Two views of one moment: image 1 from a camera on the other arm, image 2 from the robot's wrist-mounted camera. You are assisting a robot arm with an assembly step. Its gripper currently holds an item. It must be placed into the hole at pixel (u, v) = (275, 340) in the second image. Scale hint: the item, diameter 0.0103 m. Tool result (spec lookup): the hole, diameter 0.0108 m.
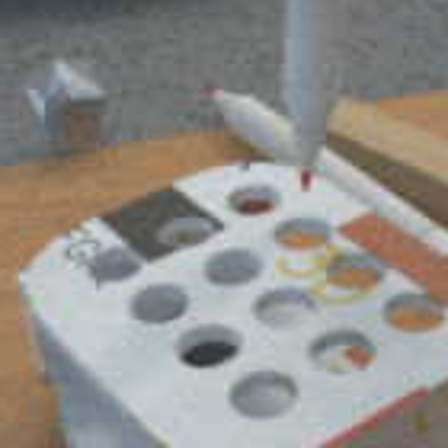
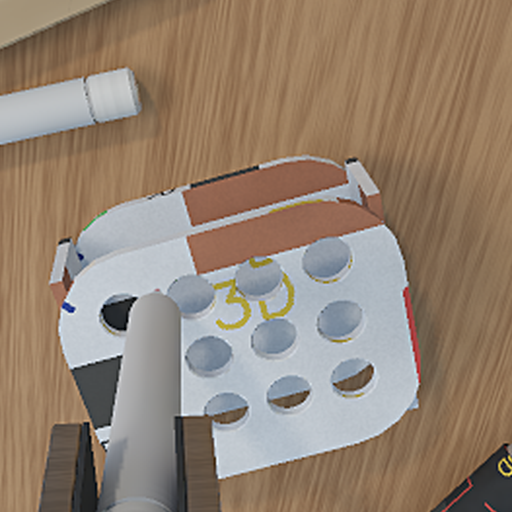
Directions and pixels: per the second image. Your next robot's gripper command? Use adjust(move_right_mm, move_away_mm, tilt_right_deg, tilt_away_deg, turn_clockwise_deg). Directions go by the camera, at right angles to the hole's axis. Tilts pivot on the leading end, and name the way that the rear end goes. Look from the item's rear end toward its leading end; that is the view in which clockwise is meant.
adjust(24.6, 18.4, 1, 8, 0)

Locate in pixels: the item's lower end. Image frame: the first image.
[305, 190]

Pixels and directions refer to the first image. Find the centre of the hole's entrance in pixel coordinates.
[284, 306]

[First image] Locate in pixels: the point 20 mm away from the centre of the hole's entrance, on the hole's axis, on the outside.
[275, 208]

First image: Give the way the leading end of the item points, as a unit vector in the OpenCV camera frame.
[-0.07, 0.82, 0.56]

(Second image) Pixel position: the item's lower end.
[157, 290]

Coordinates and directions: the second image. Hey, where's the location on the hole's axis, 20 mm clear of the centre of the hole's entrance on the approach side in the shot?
[286, 383]

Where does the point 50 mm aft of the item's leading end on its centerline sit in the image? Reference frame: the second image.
[150, 377]

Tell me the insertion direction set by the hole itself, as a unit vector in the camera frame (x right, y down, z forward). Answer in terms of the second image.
[-0.07, -0.51, 0.86]

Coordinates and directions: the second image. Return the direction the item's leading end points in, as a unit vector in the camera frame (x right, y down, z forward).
[-0.04, -0.39, 0.92]

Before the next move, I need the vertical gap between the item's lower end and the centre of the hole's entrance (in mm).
4 mm

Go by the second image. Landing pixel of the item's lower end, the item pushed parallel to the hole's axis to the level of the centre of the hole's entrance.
[157, 283]

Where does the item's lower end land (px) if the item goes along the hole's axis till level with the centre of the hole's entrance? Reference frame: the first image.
[306, 208]
